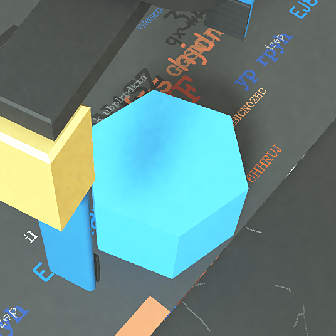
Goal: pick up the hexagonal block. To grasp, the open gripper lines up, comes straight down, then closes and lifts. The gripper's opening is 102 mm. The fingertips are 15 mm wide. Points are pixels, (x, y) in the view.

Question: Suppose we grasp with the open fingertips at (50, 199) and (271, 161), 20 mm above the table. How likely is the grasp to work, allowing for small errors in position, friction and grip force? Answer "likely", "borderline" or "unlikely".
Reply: likely
